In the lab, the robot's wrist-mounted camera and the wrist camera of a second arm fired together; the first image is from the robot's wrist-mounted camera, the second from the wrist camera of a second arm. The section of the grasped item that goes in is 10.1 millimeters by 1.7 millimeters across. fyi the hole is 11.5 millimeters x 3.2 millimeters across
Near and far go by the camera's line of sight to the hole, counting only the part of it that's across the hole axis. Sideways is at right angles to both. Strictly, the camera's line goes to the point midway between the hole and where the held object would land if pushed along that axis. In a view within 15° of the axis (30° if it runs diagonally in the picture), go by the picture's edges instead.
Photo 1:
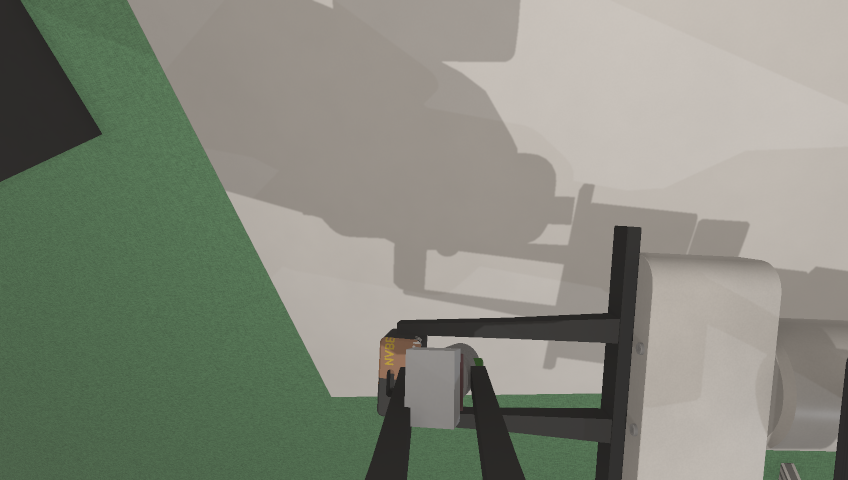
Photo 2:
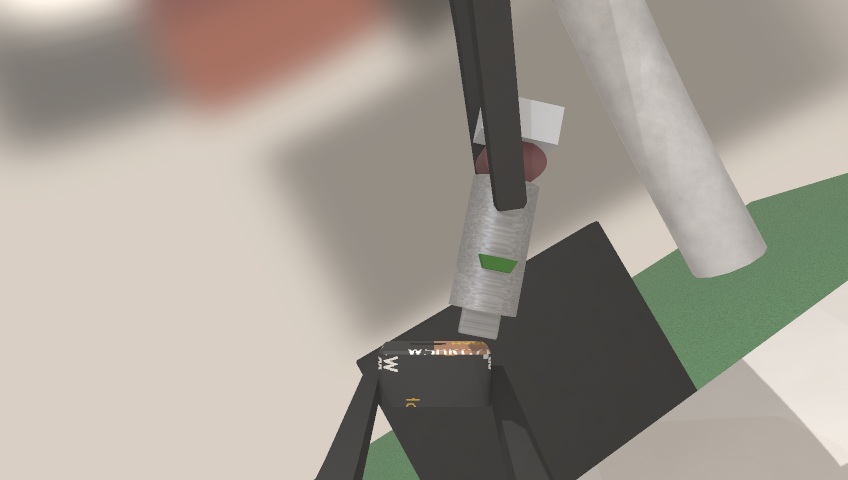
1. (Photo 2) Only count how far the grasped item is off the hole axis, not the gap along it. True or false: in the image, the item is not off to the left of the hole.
True

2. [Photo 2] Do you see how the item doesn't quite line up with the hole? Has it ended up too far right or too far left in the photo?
It's ended up too far right.

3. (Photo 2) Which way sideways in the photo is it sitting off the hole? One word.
right

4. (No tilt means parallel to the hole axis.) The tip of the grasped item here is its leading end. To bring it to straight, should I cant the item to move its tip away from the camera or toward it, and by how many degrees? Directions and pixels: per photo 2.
Tip away from the camera, 4.0°

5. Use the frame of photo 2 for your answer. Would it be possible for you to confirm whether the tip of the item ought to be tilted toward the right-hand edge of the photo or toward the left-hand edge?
It ought to be tilted toward the right-hand edge.

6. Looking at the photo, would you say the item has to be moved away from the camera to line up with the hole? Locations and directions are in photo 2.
Yes

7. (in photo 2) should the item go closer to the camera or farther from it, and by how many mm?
farther from the camera, 29.5 mm
